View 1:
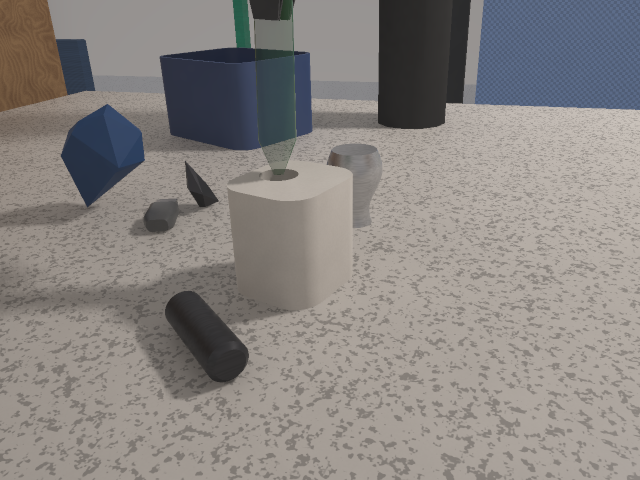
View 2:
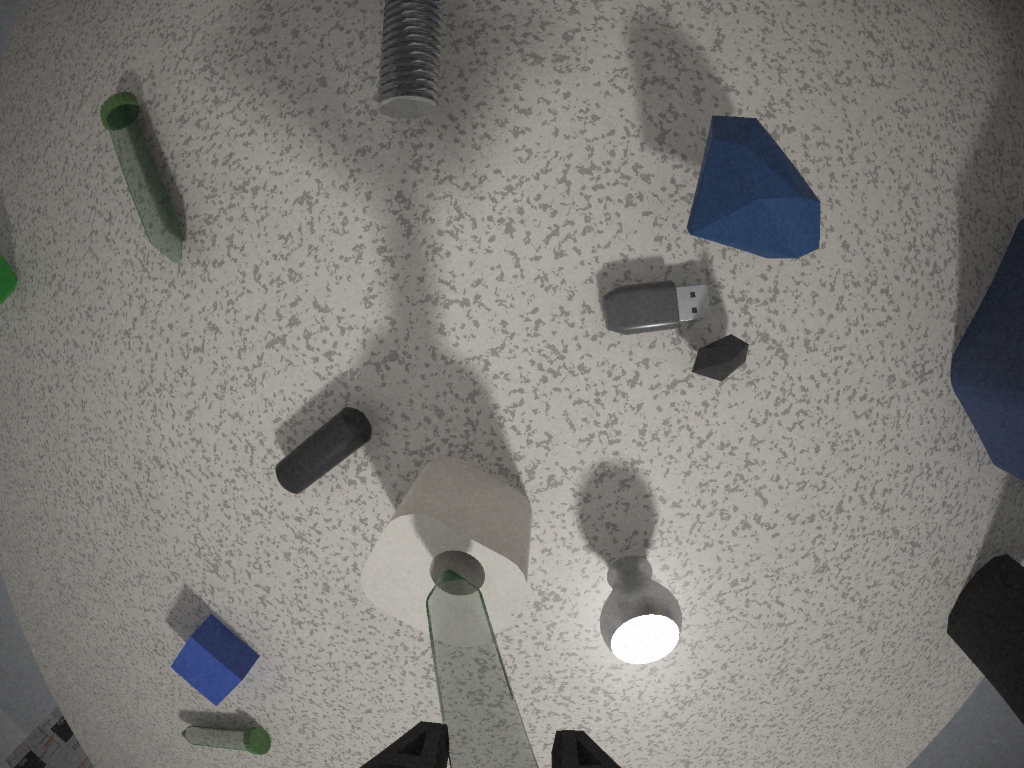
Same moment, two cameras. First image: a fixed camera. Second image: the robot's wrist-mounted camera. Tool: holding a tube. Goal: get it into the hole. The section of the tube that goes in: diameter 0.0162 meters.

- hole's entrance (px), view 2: (457, 573)
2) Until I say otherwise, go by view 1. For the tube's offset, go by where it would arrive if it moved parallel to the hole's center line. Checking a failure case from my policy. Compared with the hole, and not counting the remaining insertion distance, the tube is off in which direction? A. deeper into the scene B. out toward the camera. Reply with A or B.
B
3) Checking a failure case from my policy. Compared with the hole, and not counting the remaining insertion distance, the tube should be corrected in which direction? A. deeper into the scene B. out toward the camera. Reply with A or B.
A
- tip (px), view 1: (278, 174)
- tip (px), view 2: (448, 575)
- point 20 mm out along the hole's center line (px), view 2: (444, 614)
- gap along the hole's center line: 0.7 mm
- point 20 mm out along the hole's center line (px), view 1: (276, 128)
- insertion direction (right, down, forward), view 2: [0.07, -0.21, 0.97]
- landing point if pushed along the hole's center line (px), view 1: (278, 176)
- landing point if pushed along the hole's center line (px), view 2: (449, 573)
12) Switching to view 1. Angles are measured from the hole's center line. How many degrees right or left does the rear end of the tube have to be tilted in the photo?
1.7° left.
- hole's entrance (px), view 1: (278, 174)
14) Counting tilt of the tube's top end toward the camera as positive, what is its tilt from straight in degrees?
-17.1°
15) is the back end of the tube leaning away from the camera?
yes
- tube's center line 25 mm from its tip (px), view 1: (276, 114)
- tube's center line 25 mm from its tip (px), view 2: (459, 626)
